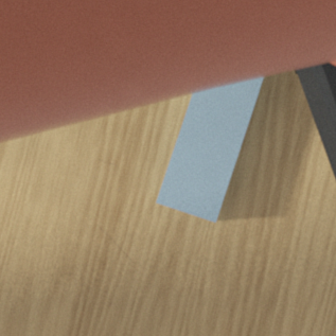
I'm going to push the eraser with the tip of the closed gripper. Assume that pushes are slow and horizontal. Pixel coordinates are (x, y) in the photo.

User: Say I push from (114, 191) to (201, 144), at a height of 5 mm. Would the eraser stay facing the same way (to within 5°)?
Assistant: No
